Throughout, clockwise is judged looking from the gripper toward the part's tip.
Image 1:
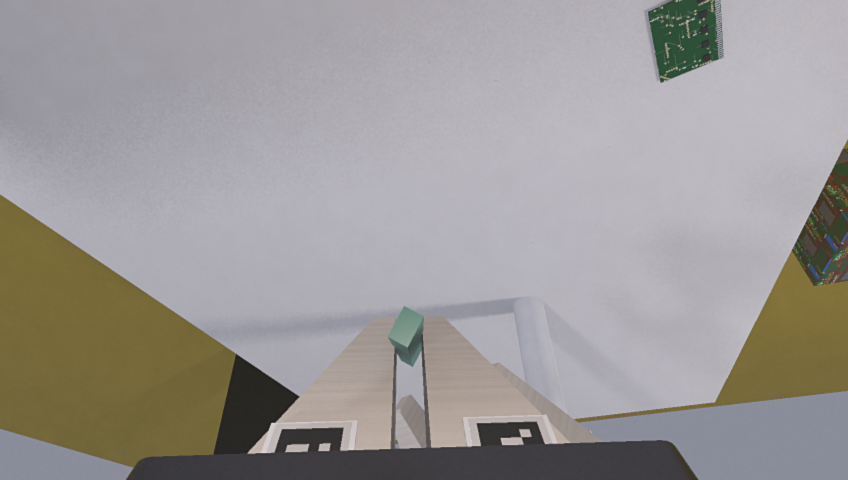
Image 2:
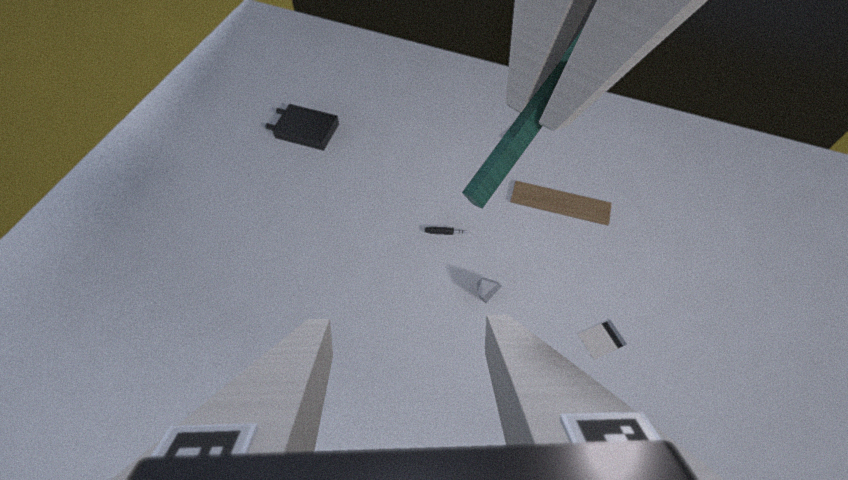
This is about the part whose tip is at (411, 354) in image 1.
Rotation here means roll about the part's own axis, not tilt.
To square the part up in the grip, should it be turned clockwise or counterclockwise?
Counterclockwise
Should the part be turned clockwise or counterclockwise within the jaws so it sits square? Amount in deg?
Counterclockwise, 29°
